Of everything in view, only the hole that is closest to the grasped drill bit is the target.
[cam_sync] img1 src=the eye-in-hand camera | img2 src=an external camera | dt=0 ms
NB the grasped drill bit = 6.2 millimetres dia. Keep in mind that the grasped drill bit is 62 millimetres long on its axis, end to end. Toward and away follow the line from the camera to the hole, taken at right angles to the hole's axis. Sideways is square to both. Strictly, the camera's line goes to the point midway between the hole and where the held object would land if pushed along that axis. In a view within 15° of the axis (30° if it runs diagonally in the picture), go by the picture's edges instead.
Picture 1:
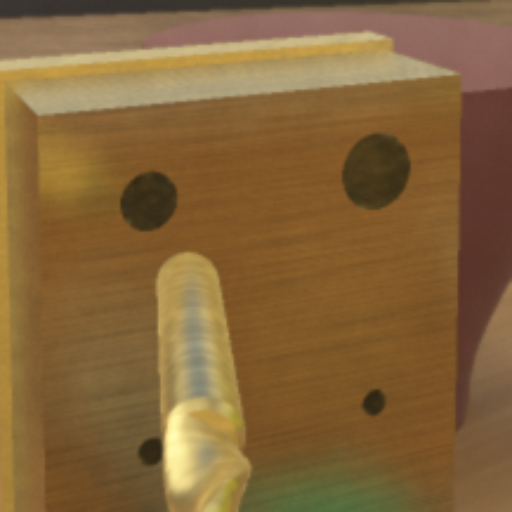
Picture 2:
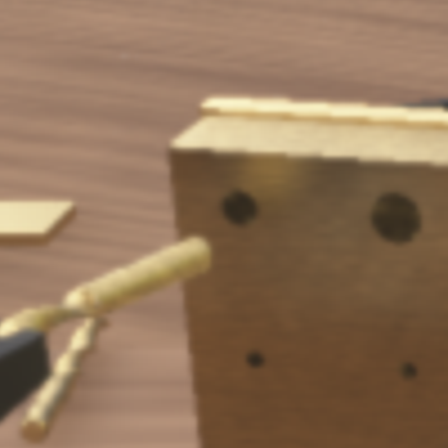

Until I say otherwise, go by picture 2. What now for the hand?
Swing the grasped drill bit's back end 12° down in the image and 15° toward the camera, pivoting on its leading end. Shift the grasped drill bit 2 mm up in the image and 3 mm toward the camera. Then guide it straight in.
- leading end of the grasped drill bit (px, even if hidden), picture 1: (187, 279)
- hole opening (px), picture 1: (149, 201)
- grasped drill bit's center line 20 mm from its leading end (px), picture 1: (198, 385)
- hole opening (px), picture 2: (239, 208)
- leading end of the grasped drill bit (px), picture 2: (201, 252)
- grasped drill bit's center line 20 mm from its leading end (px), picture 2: (118, 289)
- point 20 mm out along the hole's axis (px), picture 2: (192, 247)
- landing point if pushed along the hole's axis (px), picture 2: (234, 224)
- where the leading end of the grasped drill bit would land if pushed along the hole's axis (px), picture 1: (139, 229)
